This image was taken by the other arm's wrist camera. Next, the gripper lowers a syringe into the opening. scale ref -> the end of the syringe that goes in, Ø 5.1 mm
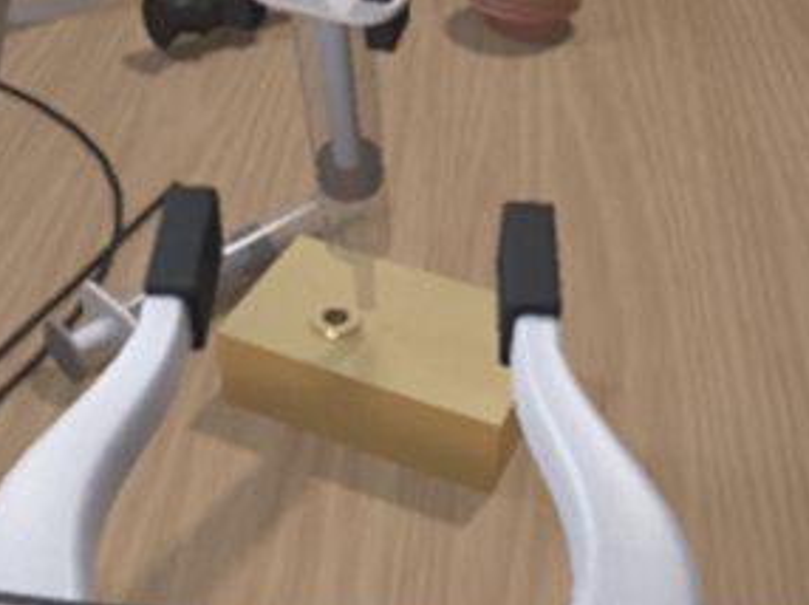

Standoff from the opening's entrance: 5.0 mm
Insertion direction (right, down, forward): [-0.04, 0.85, 0.53]
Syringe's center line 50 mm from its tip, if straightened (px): [369, 111]

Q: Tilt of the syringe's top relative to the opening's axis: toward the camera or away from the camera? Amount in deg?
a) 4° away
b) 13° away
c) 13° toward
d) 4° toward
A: c

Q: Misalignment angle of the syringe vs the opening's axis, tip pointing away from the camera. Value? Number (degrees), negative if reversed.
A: +13

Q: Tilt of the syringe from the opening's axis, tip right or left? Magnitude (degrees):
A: Right, 5°

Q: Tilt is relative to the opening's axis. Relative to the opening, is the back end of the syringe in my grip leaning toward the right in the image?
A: No
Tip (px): [367, 305]
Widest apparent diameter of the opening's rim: 29 px
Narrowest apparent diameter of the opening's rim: 19 px
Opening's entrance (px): [335, 316]
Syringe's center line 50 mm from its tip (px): [347, 148]

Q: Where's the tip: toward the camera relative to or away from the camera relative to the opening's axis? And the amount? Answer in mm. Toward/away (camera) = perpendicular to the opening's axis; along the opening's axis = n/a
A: Toward, 1.8 mm

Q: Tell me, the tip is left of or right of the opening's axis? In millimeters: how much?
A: Right, 7.1 mm

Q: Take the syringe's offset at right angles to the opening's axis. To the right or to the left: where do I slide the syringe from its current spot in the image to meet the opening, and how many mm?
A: To the left, 7.1 mm
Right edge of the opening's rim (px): [350, 316]
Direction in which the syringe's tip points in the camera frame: [0.03, 0.70, 0.71]
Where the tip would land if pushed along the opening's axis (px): [367, 321]
